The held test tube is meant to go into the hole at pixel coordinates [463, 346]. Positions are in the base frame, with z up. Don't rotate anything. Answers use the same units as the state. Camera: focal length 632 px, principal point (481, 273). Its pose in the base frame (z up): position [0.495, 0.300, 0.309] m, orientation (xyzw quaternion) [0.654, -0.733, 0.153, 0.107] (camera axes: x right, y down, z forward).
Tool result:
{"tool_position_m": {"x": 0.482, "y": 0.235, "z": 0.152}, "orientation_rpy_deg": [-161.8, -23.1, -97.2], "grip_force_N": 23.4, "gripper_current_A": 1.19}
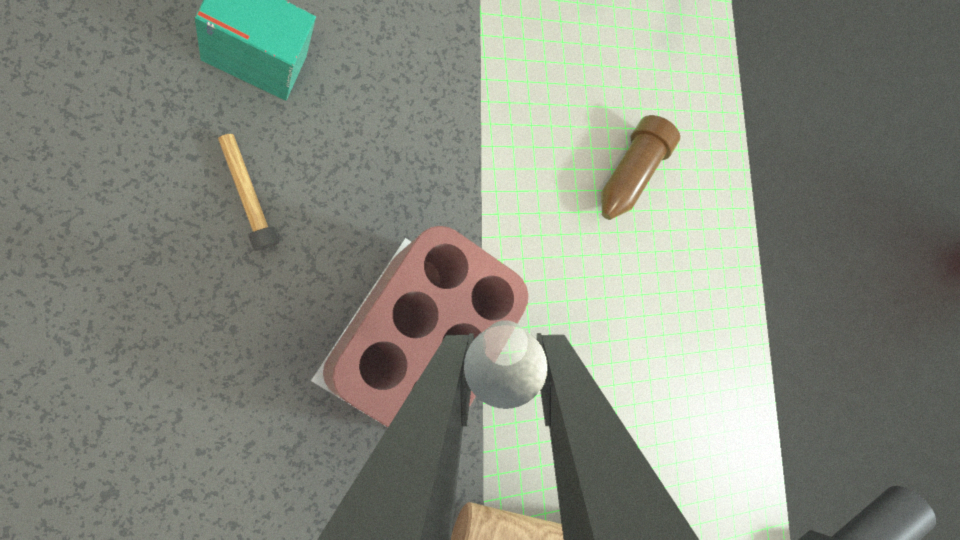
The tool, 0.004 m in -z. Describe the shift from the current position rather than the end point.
{"x": 0.000, "y": 0.000, "z": -0.004}

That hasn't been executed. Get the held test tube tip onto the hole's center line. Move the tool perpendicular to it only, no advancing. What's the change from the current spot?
{"x": 0.000, "y": 0.009, "z": 0.000}
